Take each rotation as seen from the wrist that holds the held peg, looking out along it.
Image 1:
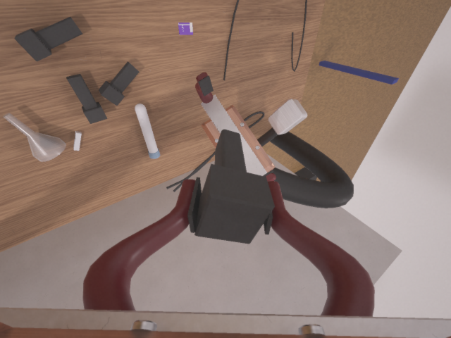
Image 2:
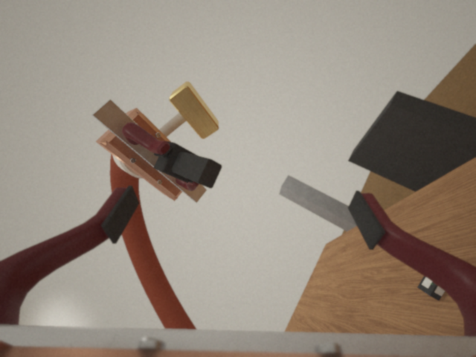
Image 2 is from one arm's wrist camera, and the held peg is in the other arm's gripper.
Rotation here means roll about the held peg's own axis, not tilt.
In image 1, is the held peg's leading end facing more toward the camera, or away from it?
away
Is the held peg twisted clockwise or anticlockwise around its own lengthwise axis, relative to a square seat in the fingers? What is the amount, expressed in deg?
17 deg clockwise
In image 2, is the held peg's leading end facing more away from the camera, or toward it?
toward
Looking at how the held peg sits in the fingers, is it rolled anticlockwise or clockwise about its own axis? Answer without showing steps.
clockwise
